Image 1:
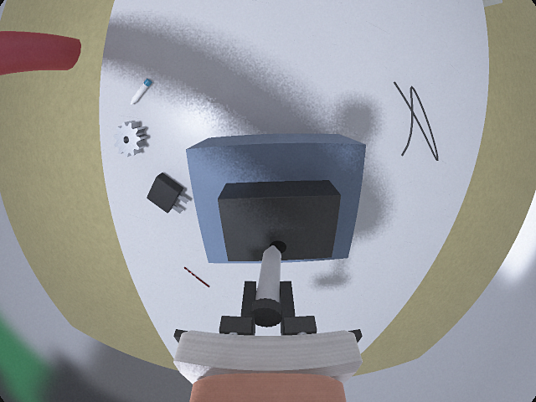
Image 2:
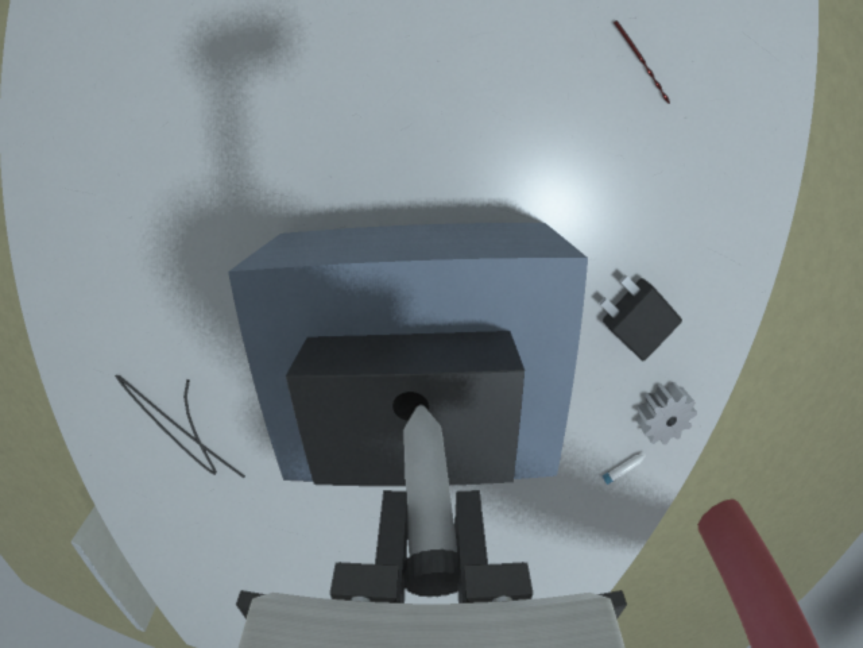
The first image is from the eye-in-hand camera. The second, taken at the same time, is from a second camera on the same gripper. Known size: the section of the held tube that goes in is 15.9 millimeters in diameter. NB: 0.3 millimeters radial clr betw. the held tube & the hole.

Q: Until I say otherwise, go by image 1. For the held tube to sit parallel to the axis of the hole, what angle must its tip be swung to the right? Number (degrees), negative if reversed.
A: -4
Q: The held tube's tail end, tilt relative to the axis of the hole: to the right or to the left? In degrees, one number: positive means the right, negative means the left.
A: -4
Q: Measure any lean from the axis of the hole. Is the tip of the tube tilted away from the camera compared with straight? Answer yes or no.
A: yes
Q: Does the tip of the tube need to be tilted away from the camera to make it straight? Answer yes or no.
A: no
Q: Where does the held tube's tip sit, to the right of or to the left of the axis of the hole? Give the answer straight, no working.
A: Left
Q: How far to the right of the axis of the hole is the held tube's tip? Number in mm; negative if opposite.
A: -4.4
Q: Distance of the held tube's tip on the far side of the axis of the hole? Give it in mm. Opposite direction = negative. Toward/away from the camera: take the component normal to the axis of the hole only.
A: -1.2
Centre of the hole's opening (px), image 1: (277, 247)
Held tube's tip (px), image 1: (273, 247)
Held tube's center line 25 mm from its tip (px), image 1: (271, 262)
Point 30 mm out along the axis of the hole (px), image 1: (279, 269)
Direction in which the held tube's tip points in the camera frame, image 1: [0.07, -0.32, 0.94]
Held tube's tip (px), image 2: (420, 409)
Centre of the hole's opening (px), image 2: (410, 406)
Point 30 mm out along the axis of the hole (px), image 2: (407, 451)
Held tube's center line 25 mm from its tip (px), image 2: (424, 450)
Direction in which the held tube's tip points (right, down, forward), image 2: [-0.07, -0.51, 0.86]
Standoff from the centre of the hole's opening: 0.4 mm
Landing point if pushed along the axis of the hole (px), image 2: (420, 408)
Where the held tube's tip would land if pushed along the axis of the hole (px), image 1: (273, 246)
